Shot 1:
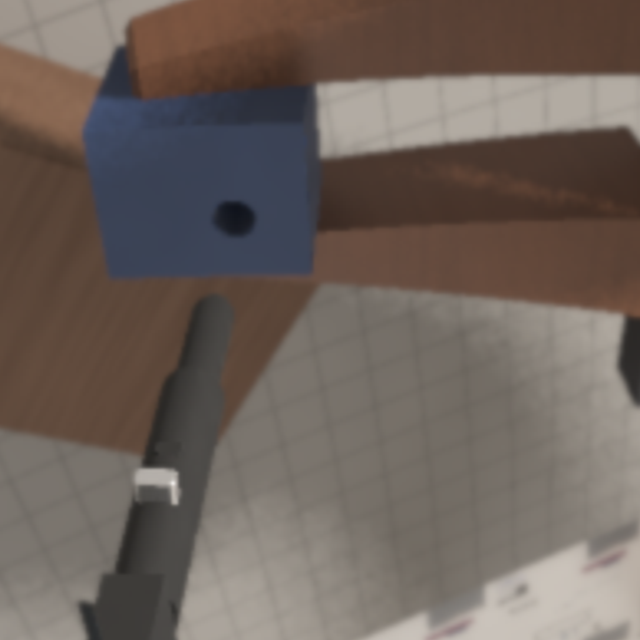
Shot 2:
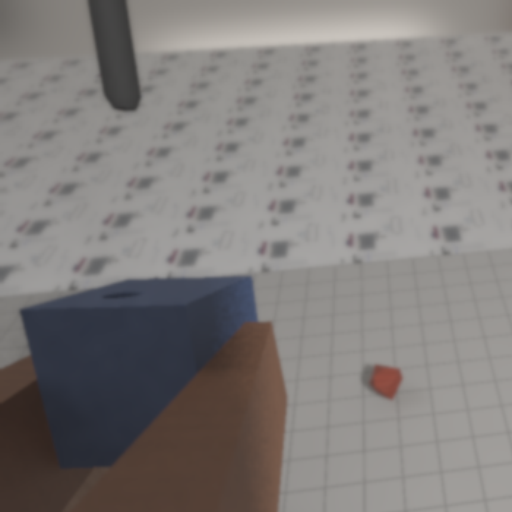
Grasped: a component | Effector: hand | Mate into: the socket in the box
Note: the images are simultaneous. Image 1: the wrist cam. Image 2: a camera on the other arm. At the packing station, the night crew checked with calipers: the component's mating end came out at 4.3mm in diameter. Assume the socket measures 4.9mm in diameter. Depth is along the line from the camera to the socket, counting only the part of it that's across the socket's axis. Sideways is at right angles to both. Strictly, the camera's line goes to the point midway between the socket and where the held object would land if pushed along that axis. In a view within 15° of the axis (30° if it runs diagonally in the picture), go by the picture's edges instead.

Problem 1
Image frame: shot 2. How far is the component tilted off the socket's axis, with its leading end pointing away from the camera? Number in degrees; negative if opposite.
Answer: -2
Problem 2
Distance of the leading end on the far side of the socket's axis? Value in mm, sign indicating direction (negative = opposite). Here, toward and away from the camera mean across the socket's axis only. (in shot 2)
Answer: -3.8
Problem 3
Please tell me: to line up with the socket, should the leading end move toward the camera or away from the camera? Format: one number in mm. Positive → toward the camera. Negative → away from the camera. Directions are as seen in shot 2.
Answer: -3.8
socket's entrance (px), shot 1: [234, 219]
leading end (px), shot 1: [215, 304]
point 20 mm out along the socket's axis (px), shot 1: [215, 320]
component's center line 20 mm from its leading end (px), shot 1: [183, 438]
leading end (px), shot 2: [125, 109]
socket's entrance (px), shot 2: [123, 294]
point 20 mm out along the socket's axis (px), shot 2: [93, 149]
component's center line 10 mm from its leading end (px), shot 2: [111, 24]
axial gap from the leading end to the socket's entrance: 24.7 mm
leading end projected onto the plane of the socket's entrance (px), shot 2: [159, 295]
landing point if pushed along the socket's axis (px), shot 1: [239, 178]
